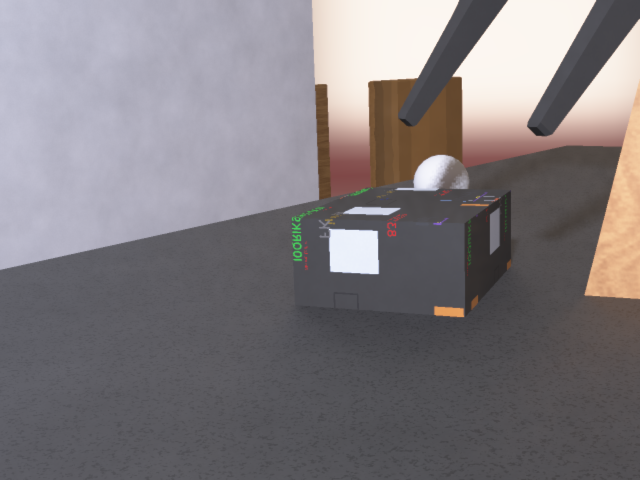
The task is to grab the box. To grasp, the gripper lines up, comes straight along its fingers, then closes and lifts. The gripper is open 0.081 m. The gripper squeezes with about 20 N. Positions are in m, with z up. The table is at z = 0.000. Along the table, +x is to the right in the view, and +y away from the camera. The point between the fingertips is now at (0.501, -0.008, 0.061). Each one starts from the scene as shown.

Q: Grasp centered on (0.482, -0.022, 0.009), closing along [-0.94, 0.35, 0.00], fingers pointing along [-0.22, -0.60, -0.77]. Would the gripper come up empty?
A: No.

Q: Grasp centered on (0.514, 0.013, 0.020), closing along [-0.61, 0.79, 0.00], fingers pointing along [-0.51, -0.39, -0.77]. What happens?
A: It slips out as the fingers close.

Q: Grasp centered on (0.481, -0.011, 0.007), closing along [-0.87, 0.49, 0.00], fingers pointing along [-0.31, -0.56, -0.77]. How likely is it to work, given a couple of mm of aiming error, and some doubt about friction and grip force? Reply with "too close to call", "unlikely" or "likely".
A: likely

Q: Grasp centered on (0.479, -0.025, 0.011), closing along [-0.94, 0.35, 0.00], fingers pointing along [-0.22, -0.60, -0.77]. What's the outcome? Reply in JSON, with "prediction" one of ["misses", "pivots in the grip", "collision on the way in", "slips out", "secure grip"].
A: {"prediction": "secure grip"}
